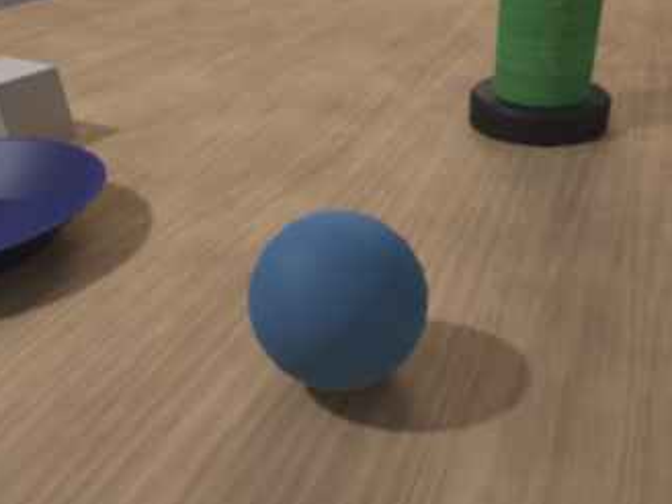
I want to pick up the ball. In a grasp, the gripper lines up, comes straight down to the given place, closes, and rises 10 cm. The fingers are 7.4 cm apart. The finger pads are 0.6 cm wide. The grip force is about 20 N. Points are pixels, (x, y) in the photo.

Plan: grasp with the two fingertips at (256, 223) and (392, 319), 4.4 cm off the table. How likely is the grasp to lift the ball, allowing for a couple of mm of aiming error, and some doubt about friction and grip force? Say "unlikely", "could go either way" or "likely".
could go either way
